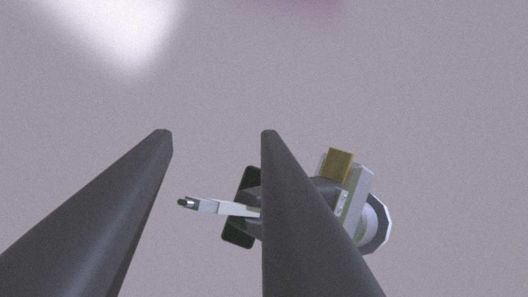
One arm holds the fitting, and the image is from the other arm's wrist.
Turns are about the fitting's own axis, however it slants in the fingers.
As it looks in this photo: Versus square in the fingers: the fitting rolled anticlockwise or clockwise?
anticlockwise
